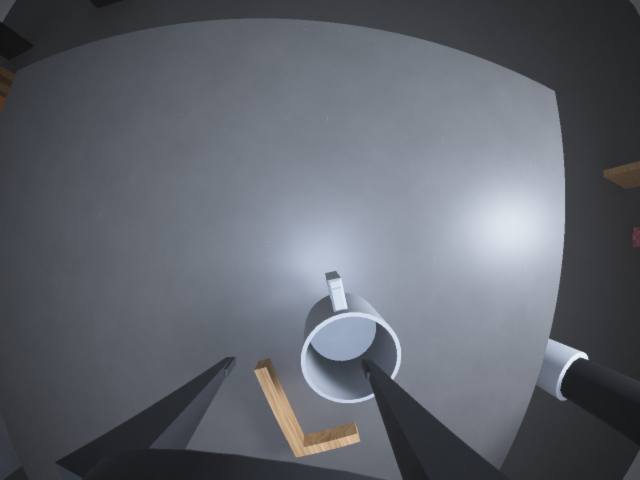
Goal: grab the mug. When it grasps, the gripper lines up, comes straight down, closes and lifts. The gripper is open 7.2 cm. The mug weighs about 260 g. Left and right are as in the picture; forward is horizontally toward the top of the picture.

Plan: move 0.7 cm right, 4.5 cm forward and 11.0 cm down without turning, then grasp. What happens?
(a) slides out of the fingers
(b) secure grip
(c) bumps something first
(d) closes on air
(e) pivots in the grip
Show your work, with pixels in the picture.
Open fingertips: (273, 267) and (351, 268)
Their height above the table: 6.2 cm
Way in: clear.
Between the pads: nothing. They close 0.4 cm to the side of it.
Answer: d

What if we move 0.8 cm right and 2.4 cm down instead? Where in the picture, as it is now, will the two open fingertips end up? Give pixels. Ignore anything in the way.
(257, 347) and (368, 347)

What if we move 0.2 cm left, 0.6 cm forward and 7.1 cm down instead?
(256, 319) and (345, 320)

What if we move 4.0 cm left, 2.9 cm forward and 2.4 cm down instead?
(187, 301) and (293, 305)

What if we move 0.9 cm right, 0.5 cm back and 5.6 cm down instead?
(267, 338) and (362, 338)

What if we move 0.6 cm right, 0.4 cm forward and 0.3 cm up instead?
(244, 356) and (372, 357)

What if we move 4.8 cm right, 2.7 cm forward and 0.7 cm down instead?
(319, 315) and (438, 311)

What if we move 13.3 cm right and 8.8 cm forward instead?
(462, 208) and (545, 213)

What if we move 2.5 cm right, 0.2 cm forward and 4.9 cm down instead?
(287, 334) and (385, 332)
